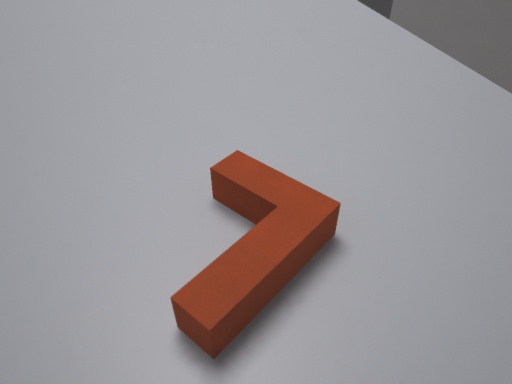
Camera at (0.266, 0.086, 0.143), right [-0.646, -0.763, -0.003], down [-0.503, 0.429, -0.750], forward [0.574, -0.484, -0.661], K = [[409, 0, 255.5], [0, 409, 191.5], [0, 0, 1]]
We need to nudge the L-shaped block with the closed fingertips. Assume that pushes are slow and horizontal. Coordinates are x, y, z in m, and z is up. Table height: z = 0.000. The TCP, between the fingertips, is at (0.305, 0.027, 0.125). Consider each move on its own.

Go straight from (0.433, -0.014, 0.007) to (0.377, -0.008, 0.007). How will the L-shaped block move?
It slides, and turns clockwise by about 10° (seen from above).

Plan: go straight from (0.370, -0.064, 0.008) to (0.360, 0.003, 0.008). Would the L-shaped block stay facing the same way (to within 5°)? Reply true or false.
true

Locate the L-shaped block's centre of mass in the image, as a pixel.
(261, 234)

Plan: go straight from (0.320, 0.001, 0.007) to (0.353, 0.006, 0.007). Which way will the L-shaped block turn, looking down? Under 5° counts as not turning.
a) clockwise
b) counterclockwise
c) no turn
c

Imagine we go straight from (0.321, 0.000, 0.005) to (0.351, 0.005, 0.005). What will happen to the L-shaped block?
It slides along with almost no turn.

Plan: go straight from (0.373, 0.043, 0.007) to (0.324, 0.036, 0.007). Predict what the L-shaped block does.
It slides, and turns counterclockwise by about 35° (seen from above).

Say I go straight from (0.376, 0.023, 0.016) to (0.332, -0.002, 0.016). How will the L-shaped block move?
It slides, and turns counterclockwise by about 40° (seen from above).

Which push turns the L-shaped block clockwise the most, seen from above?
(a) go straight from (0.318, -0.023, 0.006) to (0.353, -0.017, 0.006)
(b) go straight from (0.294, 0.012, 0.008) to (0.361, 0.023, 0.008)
(b)

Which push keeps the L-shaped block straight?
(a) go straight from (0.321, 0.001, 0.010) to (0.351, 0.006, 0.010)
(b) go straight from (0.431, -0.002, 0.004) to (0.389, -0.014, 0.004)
(a)
